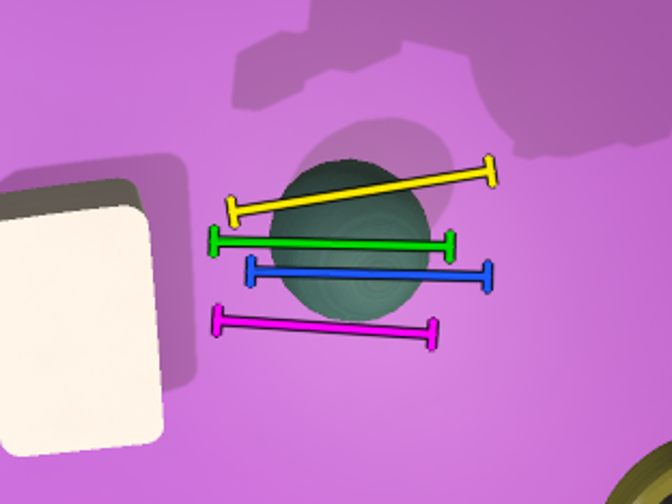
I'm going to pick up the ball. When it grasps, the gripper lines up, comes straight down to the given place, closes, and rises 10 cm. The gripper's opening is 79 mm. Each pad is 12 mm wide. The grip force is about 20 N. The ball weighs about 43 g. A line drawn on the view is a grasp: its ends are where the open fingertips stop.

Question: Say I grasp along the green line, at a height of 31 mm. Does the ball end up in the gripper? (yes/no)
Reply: yes
